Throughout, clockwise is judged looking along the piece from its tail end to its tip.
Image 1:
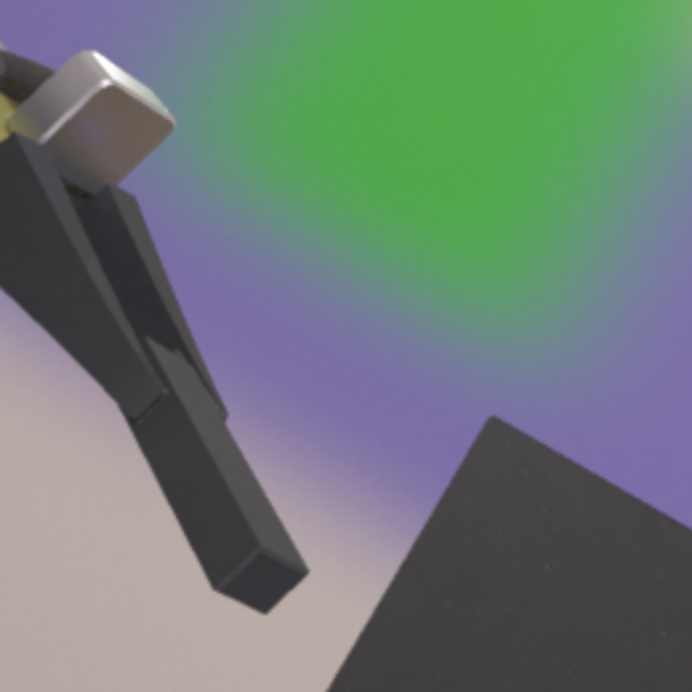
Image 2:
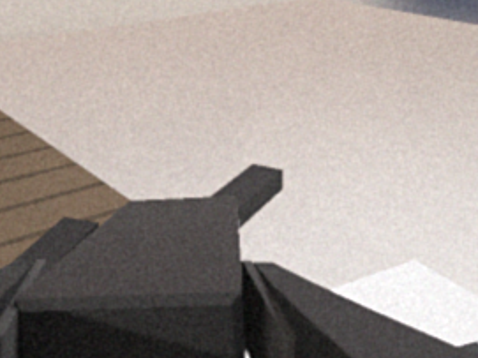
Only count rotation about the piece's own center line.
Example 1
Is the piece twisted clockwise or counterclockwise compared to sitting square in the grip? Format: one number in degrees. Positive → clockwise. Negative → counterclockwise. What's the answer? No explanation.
-4
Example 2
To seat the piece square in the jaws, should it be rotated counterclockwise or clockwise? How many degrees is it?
Clockwise, 4°
